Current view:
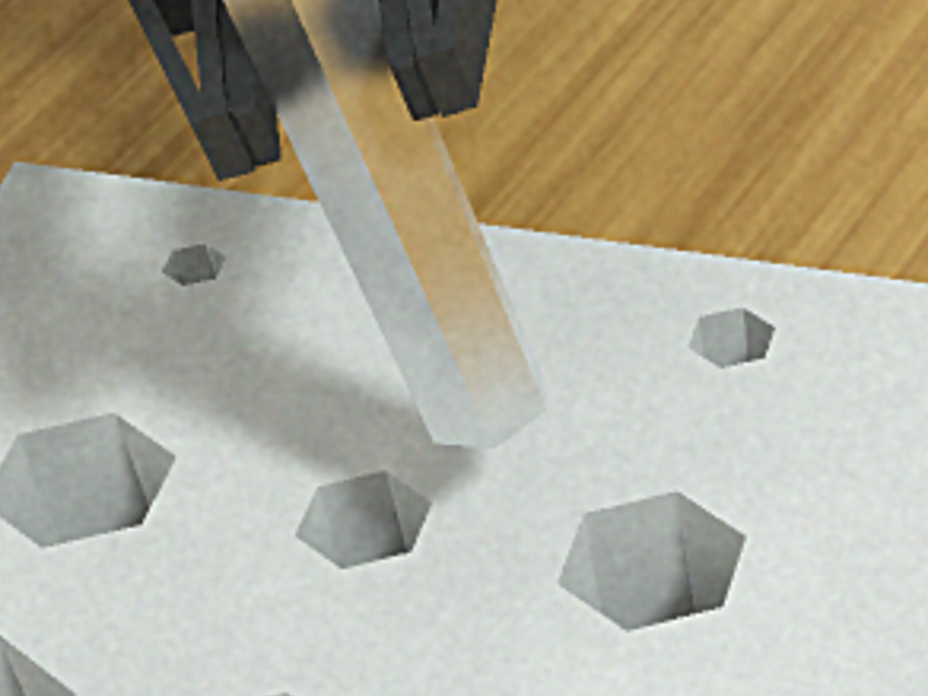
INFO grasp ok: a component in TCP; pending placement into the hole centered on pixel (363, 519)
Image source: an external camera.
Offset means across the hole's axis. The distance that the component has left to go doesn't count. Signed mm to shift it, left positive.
11 mm
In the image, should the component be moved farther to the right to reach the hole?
No
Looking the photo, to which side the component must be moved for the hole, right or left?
Left
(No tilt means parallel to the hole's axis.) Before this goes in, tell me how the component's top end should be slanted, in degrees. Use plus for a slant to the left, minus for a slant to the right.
-9°
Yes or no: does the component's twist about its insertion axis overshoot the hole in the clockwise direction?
No
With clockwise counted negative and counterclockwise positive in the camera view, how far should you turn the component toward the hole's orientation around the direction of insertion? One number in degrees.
-24°
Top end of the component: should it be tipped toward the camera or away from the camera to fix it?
toward
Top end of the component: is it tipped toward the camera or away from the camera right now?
away
